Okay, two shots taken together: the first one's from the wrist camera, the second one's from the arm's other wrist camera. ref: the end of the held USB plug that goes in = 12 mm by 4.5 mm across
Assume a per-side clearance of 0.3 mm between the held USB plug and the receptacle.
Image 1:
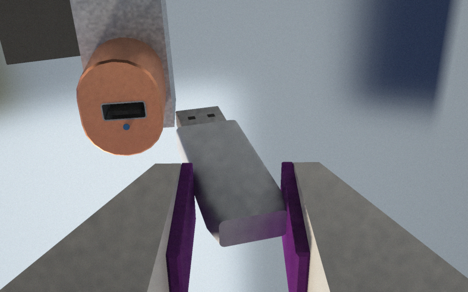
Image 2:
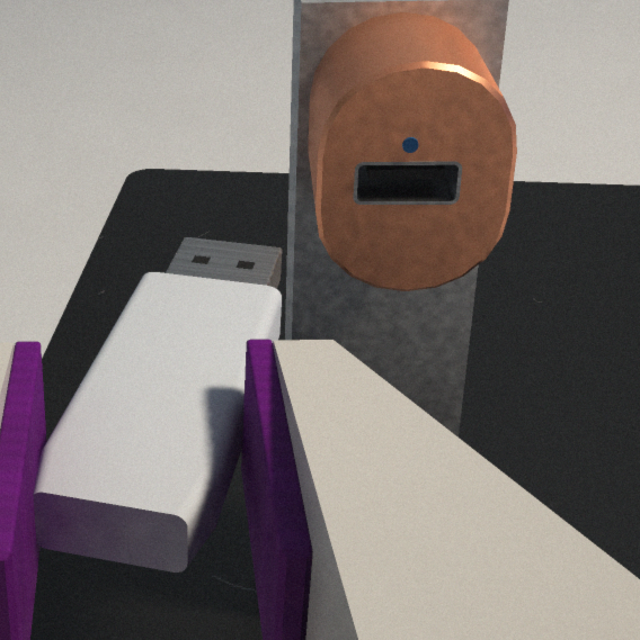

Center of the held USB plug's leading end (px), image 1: (197, 115)
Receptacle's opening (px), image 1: (123, 110)
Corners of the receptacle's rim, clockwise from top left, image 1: (101, 104), (143, 101), (145, 117), (104, 119)
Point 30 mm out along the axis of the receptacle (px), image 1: (110, 161)
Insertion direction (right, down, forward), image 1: [-0.08, -0.48, 0.87]
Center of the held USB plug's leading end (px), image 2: (232, 257)
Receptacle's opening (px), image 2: (407, 183)
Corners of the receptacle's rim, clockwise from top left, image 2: (358, 165), (458, 164), (455, 201), (356, 201)
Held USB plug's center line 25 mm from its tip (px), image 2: (184, 365)
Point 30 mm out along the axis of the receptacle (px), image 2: (441, 297)
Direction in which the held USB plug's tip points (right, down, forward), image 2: [0.27, -0.47, 0.84]
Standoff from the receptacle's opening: 14.2 mm
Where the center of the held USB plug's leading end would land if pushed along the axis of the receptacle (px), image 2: (233, 208)
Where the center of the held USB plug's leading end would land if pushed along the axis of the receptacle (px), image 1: (196, 95)
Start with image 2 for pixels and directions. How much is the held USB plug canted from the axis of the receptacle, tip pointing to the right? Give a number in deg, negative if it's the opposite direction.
11
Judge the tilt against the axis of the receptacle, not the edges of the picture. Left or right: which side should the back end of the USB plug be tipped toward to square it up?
Right
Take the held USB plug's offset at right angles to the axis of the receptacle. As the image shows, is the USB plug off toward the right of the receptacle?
No
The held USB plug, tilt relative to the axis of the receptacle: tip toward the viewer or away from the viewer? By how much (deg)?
2° away
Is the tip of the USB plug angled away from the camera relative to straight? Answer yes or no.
yes
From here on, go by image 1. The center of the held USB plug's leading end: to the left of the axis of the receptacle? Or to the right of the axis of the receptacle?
Right
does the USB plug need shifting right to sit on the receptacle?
no
